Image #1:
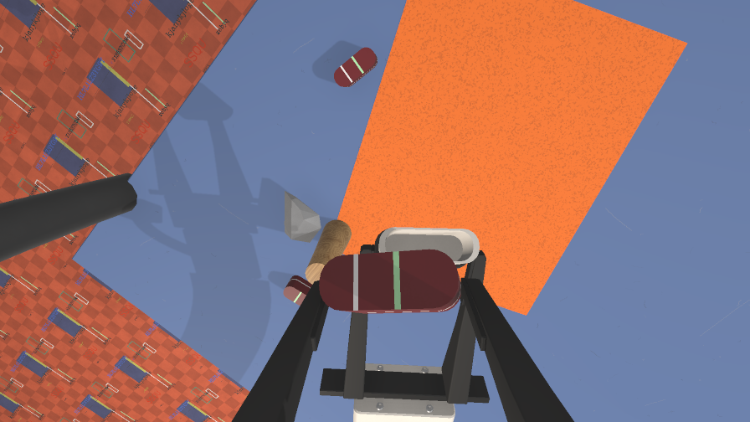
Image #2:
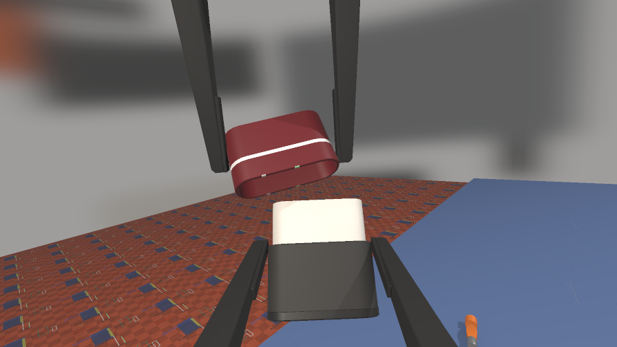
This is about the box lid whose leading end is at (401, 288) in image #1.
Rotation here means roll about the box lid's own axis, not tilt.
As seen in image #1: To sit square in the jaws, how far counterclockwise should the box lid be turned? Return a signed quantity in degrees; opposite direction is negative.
0
